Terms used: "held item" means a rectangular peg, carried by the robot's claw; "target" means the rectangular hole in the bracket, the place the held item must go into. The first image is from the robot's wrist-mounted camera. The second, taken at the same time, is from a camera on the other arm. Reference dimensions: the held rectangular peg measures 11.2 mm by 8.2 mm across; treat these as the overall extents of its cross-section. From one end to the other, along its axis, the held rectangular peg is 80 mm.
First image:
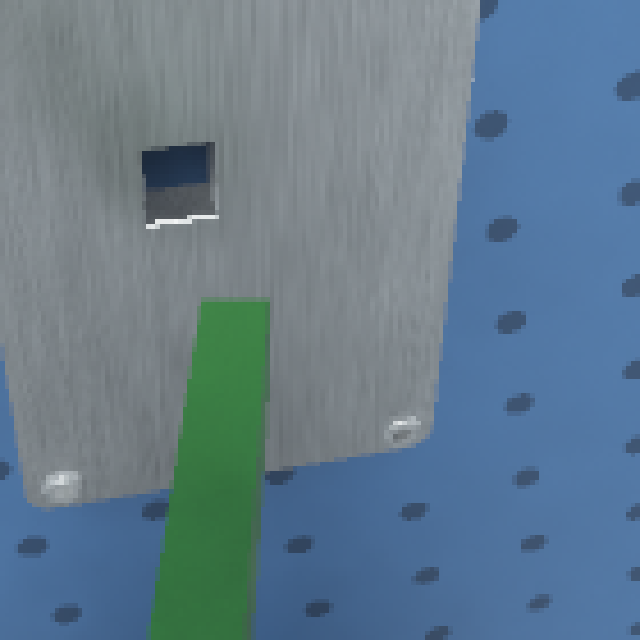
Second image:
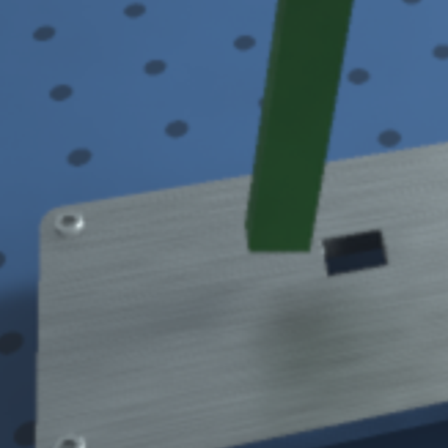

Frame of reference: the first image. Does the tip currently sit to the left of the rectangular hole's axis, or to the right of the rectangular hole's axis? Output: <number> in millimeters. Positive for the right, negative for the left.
2.3

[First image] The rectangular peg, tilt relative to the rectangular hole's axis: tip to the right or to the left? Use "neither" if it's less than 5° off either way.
Right

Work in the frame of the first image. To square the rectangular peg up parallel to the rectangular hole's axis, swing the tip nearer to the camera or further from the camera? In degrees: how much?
Nearer, 17°

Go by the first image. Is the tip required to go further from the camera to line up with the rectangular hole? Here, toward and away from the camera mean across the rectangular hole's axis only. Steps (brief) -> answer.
The first image: tip at [236, 336], rectangular hole at [180, 184]
The second image: tip at [276, 241], rectangular hole at [354, 251]
Let g be the gap along the axis, d the offset away from the first image's camera, and s the offset to the right in the first image
s ≈ 2.3 mm
In the first image it looks 19.9 mm out along the axis: 0.66 g + 0.75 d - 0.01 s = 19.9
In the second image it looks -13.9 mm across the axis (right is positive): -0.98 d + 0.2 s = -13.9
Solving: g = 13.5 mm, d = 14.7 mm
=> No
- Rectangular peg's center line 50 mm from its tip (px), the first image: [203, 635]
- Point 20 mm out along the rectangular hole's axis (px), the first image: [206, 297]
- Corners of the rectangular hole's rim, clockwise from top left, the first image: [141, 151], [215, 142], [217, 215], [146, 225]
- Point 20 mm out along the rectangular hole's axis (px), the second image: [347, 187]
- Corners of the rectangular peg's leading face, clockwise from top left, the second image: [248, 230], [300, 230], [305, 252], [251, 252]
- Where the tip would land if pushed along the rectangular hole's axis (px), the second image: [284, 283]
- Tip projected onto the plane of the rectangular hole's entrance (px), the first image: [217, 262]
